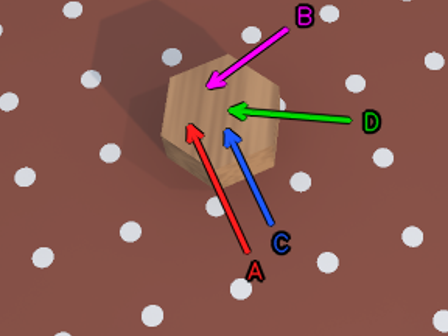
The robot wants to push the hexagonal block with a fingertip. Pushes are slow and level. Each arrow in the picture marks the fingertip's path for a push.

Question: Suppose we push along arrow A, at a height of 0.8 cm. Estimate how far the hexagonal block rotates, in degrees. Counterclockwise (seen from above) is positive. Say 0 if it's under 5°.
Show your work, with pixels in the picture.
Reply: The push goes from (247, 251) to (190, 127).
In the picture, it goes mostly up.
The center of mass is at (222, 122).
The push's line passes left of the center of mass.
Pushing up, left of the center of mass, turns it clockwise.
Answer: -27
